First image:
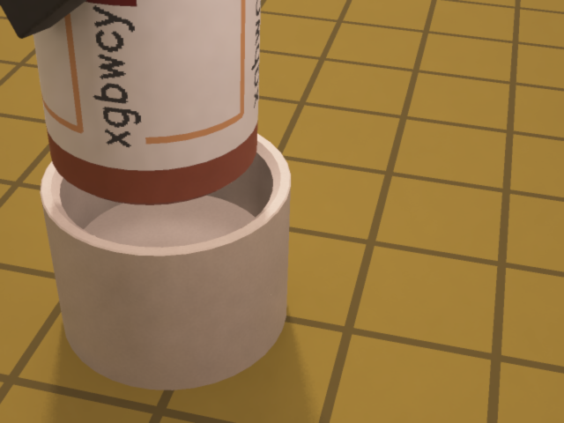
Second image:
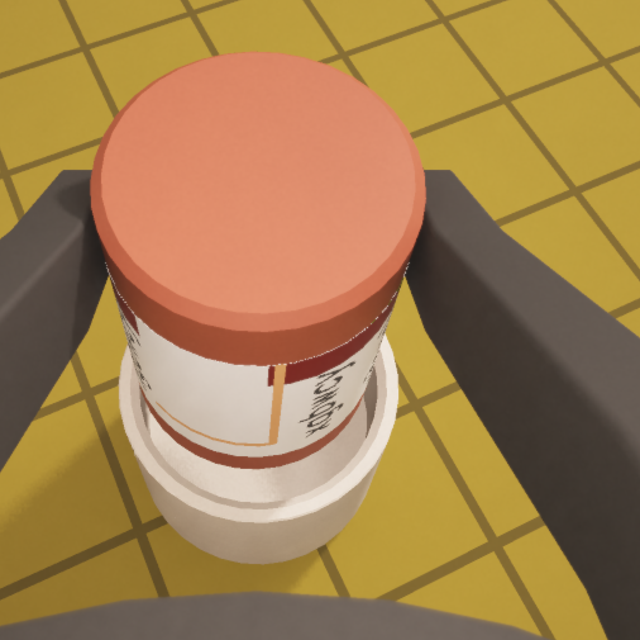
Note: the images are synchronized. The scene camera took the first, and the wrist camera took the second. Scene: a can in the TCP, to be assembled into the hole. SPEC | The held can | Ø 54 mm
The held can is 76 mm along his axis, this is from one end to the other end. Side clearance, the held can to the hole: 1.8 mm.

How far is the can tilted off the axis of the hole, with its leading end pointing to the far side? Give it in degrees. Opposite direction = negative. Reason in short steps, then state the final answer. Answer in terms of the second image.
If it were straight, the can would be seen about 23° from end-on
It's seen about 23° from end-on
Its top leans 23 - 23 = 0°
Answer: 0
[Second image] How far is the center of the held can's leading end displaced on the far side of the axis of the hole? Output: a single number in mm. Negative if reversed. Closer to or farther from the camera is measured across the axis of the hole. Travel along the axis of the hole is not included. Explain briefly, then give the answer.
The second image: leading end at [253, 356], hole at [258, 379]
The first image: leading end at [155, 150], hole at [167, 176]
Let g be the gap along the axis, d the offset away from the second image's camera, and s the offset to the right in the second image
s ≈ -1.3 mm
In the second image it looks 5.1 mm out along the axis: 0.37 g + 0.93 d + 0.01 s = 5.1
In the first image it looks 7.0 mm out along the axis: 0.83 g + 0.4 d + 0.39 s = 7.0
Solving: g = 7.9 mm, d = 2.4 mm
Answer: 2.4
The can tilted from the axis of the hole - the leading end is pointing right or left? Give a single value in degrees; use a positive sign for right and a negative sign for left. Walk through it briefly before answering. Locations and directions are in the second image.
Leading end at [253, 356]
50 mm back along its center line: [256, 251]
If it were straight, that would be at [252, 249]
The difference has a component of 4.1 px right
At about 5.4 px/mm, that's 4.1 / 5.4 = 0.8 mm
Its top leans asin(0.8 / 50) = 1° that way, so its leading end points left
Answer: -1
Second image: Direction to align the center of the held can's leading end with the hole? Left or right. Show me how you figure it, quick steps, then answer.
Leading end at [253, 356], hole at [258, 379]
Gap along the axis ≈ 7.8 mm
Pushed straight in, it lands at [253, 369]
Its miss has a component of 5.3 px left
Scale that way ≈ 4.15 px/mm
Offset = 5.3 / 4.15 = 1.3 mm
Answer: Right
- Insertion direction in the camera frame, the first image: [-0.02, 0.80, 0.59]
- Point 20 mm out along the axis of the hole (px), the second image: [258, 345]
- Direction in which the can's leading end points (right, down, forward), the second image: [-0.02, 0.51, 0.86]
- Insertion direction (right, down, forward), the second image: [0.00, 0.51, 0.86]
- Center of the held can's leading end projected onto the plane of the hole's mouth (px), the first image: [157, 175]
